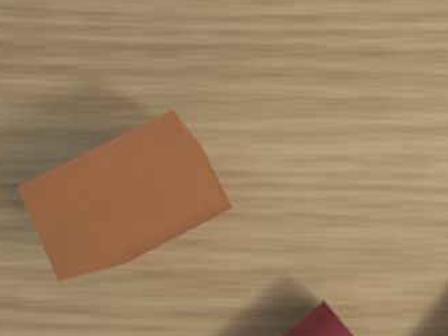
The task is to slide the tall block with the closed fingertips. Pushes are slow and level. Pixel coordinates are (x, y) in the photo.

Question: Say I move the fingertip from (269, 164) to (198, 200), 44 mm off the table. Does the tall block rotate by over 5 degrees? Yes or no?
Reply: Yes
